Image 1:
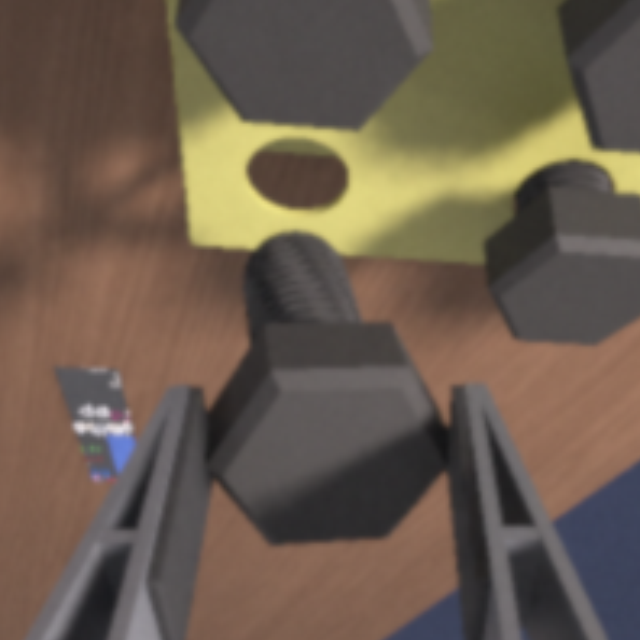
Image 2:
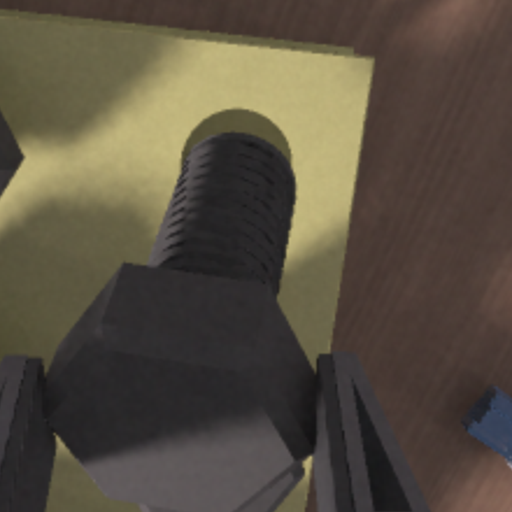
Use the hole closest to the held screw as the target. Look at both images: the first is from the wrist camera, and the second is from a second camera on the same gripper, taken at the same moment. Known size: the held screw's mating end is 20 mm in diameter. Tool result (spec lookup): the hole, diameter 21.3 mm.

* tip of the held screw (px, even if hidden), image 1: (293, 276)
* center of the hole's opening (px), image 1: (297, 178)
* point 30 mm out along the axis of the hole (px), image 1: (292, 295)
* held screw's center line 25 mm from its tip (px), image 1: (308, 344)
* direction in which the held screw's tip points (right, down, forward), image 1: [-0.16, -0.61, 0.77]
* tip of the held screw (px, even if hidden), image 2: (238, 183)
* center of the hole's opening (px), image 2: (236, 167)
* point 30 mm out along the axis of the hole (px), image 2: (239, 198)
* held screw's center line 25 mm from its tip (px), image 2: (214, 275)
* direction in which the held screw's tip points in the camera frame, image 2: [0.16, -0.71, 0.68]
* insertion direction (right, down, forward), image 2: [0.00, -0.40, 0.91]
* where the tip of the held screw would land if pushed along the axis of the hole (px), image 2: (236, 160)
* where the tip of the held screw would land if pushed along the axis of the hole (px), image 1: (297, 183)

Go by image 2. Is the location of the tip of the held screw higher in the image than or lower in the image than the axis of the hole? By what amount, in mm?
1 mm higher

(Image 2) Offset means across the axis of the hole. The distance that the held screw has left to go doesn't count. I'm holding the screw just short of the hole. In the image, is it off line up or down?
up

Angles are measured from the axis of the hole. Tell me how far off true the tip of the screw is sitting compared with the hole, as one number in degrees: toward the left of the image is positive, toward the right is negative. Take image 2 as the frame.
-9°

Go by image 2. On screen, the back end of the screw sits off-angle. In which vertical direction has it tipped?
Down
